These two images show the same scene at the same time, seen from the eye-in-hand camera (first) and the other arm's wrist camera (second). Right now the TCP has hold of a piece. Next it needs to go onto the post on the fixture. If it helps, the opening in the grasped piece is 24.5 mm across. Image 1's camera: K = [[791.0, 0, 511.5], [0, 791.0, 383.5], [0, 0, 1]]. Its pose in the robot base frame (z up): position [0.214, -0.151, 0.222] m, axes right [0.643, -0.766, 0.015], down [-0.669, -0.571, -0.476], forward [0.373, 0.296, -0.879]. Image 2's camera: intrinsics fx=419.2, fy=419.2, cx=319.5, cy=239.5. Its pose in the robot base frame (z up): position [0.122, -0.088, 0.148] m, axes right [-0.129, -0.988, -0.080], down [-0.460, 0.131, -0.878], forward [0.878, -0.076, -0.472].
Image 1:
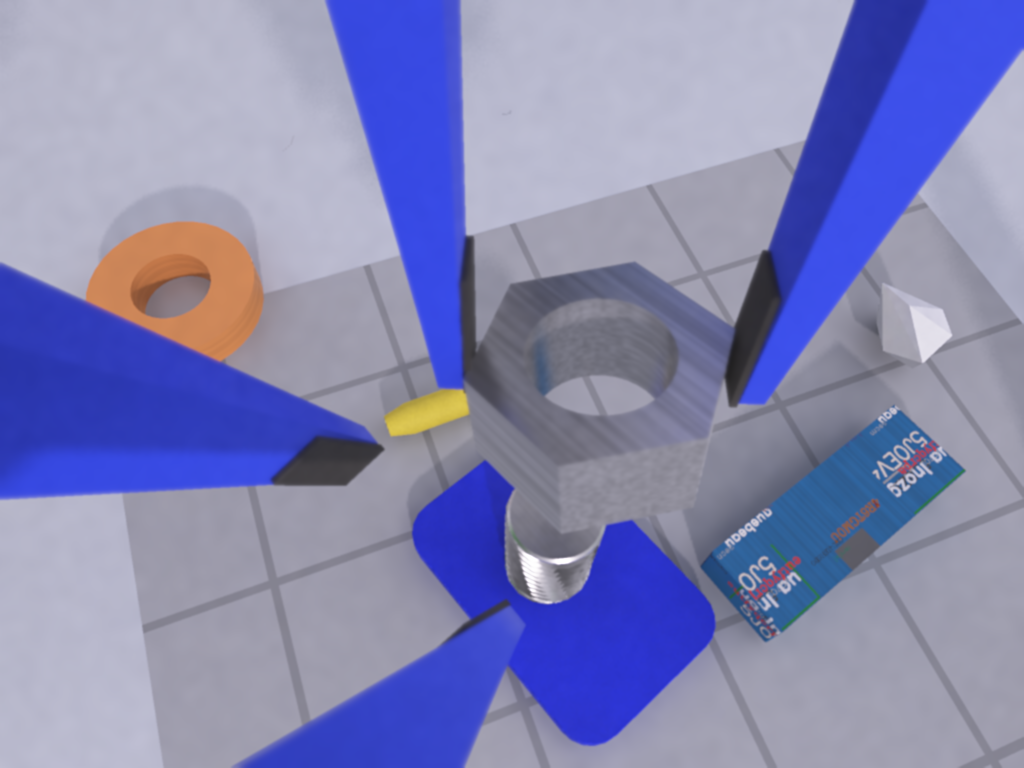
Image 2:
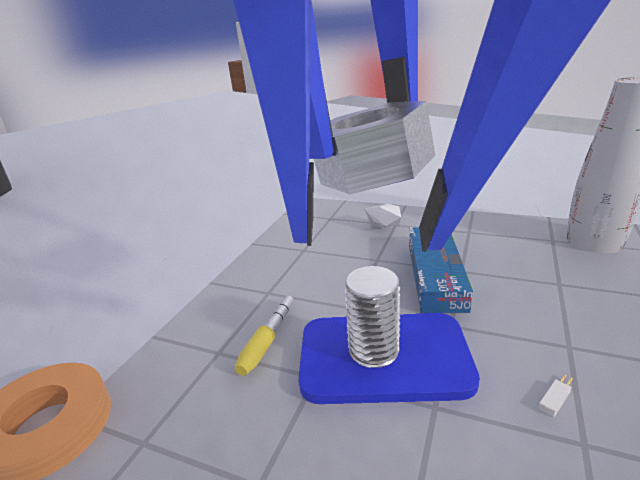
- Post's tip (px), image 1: (556, 513)
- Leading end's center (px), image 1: (598, 428)
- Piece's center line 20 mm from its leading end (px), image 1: (600, 355)
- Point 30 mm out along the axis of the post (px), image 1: (566, 463)
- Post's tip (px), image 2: (371, 279)
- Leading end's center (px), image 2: (377, 171)
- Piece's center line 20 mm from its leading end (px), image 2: (365, 118)
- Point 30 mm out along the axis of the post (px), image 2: (370, 216)
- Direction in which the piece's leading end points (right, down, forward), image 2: [0.27, 0.87, 0.40]
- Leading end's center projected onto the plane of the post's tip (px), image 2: (378, 275)
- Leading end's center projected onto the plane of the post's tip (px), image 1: (575, 515)
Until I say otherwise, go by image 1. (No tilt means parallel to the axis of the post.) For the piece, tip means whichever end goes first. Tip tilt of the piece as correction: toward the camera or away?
As correction, the tip should be tilted 9° away from the camera.
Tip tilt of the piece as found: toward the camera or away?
As found, the tip is tilted 9° toward the camera.
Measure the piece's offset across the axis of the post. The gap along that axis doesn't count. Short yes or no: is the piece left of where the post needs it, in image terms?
No
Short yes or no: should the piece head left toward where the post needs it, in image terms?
Yes
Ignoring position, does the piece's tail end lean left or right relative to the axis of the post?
Left
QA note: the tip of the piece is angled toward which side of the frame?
Right
